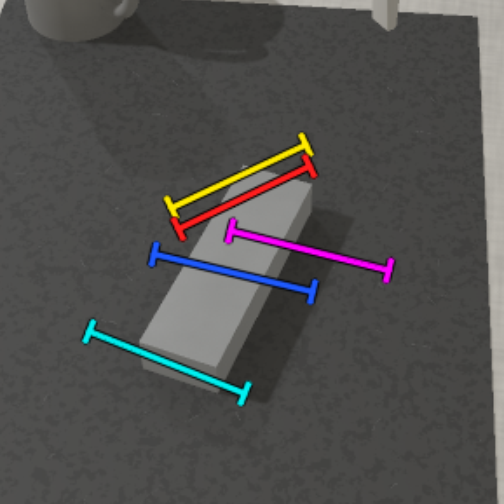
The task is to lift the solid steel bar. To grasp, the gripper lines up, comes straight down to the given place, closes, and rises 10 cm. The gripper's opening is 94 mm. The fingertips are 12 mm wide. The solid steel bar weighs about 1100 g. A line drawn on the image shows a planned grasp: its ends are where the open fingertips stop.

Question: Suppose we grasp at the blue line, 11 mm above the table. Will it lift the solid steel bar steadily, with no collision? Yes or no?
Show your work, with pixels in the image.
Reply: Open fingertips: [153, 254] and [312, 291]
Way in: clear.
The fingers overlap it by 13 mm from their tips.
Width at the pads: 44 mm
Once gripped, the pads press on it about 5° from head-on.
Weight: about 1100 g
Center of mass: [231, 272], 1 mm horizontally from the middle of where it's gripped
The pads can hold that.
Answer: Yes
